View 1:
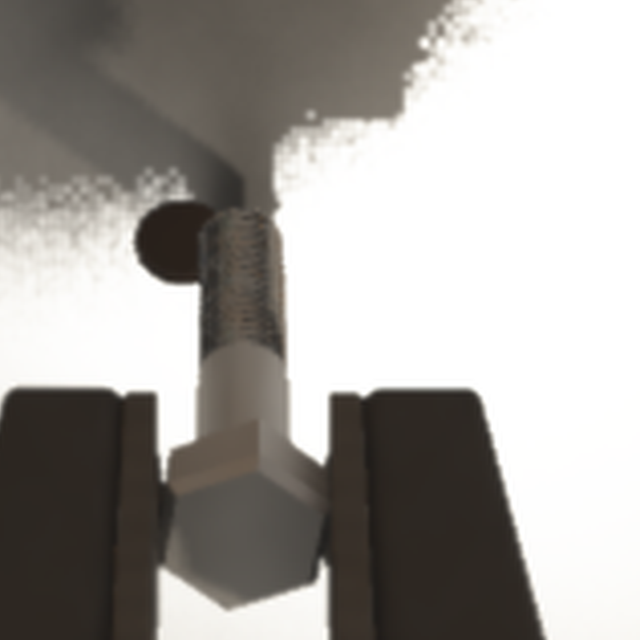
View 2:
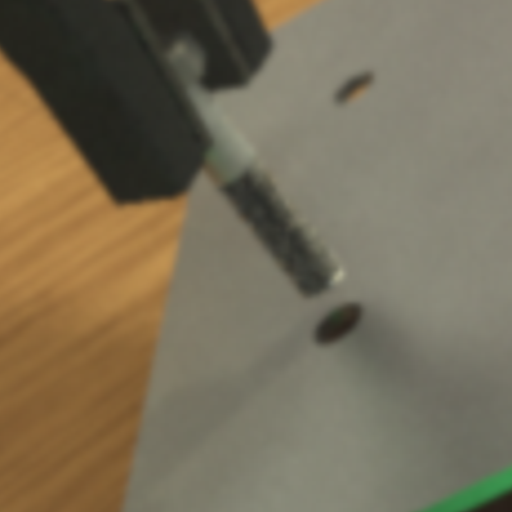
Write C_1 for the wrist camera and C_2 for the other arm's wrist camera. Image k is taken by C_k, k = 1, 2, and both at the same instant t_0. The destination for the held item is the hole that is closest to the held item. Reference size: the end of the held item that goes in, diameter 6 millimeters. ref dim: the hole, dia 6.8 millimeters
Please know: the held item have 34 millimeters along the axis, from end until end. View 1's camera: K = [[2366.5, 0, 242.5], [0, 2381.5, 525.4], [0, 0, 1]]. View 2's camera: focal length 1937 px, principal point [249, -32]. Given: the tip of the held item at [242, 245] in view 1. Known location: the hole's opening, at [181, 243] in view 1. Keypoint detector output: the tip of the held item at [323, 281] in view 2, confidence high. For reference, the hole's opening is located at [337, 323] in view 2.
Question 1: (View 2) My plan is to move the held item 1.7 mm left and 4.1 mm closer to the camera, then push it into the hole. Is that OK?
Yes. It's already straight, so go ahead.
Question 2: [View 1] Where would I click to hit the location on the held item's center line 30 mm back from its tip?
[243, 496]
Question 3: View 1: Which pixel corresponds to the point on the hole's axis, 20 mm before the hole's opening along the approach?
[175, 397]
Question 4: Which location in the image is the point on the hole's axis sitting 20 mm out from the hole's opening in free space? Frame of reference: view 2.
[236, 195]
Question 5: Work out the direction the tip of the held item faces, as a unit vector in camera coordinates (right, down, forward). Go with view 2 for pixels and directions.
[0.57, 0.76, 0.30]
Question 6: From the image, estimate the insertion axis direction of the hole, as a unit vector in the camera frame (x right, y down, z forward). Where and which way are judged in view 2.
[0.57, 0.76, 0.30]
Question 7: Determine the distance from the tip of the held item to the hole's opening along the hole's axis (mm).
3.2 mm
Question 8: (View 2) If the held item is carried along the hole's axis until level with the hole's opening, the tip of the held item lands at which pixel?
[338, 301]
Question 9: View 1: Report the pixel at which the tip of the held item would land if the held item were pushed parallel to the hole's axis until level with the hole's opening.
[242, 222]
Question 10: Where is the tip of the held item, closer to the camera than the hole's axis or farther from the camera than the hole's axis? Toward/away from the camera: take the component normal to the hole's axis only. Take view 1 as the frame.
closer
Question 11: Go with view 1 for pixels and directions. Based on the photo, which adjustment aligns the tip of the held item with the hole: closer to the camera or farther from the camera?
farther
